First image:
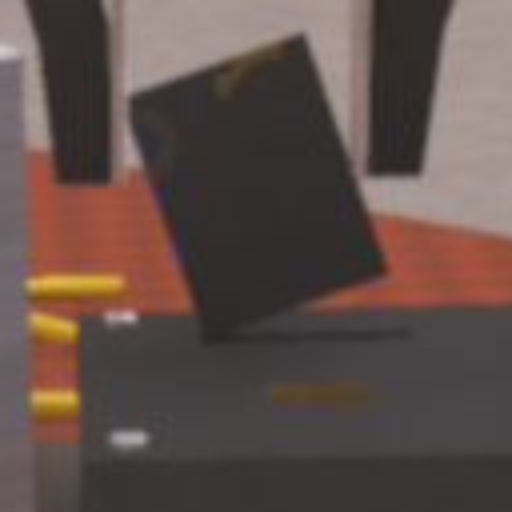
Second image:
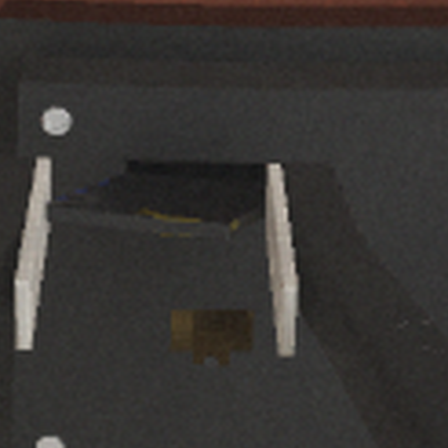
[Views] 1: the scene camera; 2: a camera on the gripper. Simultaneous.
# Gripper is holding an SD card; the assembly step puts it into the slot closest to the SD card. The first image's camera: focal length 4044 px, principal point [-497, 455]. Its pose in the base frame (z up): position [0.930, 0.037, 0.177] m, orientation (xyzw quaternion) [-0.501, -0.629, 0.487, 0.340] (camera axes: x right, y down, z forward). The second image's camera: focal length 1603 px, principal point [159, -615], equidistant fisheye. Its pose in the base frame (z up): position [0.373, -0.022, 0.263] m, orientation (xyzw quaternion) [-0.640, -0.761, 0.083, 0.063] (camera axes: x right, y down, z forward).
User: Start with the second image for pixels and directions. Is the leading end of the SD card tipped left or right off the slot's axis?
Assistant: Right

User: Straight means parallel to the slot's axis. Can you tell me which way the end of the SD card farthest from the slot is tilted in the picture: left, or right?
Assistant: Left

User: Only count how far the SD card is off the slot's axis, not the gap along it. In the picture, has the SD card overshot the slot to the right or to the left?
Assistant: It has overshot to the left.

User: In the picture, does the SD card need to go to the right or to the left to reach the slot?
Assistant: It needs to go to the right.

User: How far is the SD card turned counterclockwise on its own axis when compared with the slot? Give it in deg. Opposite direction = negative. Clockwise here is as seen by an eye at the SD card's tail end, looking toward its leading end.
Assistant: +0.5

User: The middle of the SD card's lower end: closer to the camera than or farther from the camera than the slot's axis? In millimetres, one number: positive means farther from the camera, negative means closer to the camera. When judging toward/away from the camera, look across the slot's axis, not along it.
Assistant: +0.4

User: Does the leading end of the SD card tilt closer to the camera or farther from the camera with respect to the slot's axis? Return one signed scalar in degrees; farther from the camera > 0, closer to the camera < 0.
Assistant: +9.3
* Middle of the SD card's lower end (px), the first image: [296, 306]
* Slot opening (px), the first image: [306, 335]
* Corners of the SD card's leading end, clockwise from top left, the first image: [204, 337], [389, 272], [390, 275], [204, 339]
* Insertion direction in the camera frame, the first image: [0.06, 0.95, 0.29]
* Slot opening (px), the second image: [217, 175]
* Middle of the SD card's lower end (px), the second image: [210, 186]
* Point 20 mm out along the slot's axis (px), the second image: [221, 216]
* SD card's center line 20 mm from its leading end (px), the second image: [163, 208]
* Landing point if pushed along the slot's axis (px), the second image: [209, 178]
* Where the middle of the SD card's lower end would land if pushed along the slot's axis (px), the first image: [297, 337]

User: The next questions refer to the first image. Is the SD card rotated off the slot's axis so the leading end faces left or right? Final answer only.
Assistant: Right

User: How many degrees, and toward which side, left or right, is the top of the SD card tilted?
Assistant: 18.8 degrees, left
